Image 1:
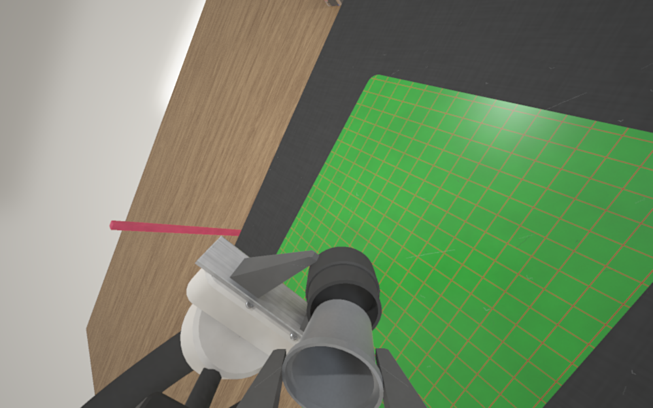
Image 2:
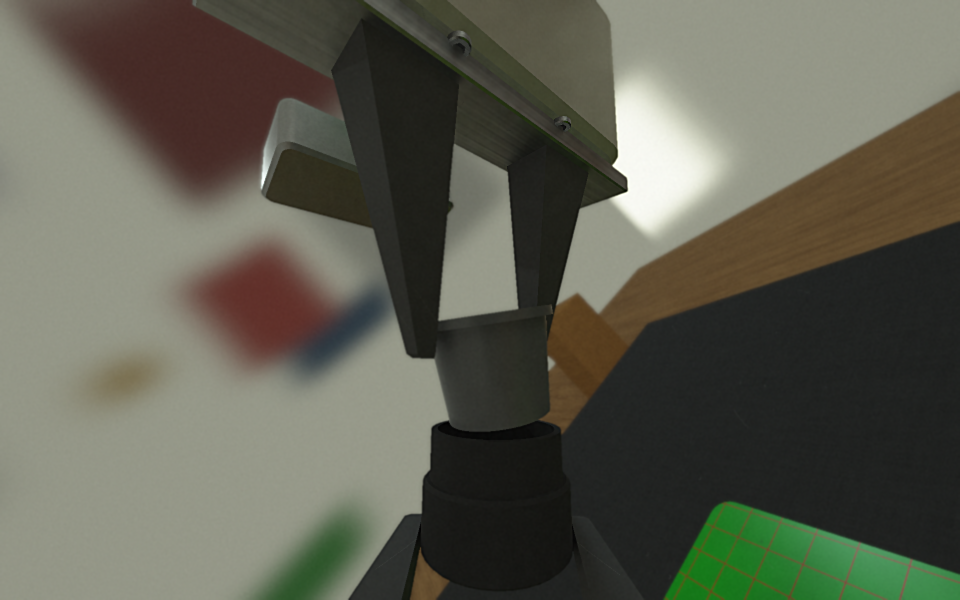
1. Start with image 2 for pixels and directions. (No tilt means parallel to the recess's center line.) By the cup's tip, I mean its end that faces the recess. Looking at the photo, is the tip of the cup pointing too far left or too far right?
It's pointing too far right.
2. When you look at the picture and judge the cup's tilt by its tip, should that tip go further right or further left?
The tip should go further left.
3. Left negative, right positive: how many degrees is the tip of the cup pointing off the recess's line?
8°
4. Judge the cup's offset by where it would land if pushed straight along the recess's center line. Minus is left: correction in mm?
-0.9 mm
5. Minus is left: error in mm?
0.9 mm
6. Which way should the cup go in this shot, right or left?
It should go left.
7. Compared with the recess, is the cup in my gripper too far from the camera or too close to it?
It's too close to the camera.
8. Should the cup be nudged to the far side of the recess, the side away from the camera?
Yes
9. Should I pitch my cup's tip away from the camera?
No.
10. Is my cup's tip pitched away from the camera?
Yes.
